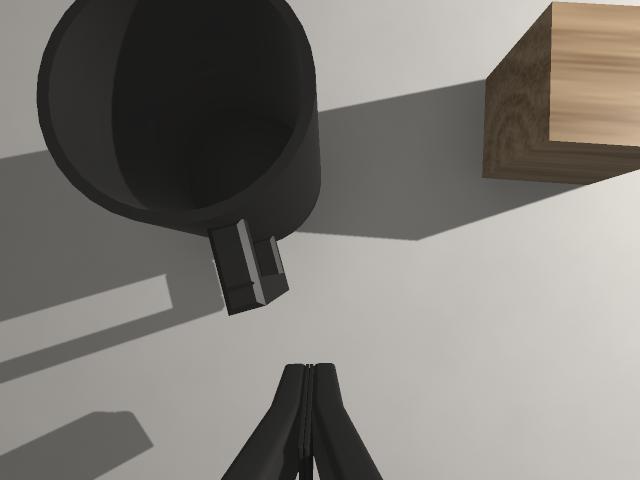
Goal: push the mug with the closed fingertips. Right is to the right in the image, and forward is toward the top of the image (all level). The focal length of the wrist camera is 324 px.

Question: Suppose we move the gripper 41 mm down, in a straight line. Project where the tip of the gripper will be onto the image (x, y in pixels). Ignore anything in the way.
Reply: (314, 359)

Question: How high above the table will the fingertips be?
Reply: 9 mm

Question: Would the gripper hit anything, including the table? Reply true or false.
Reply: false
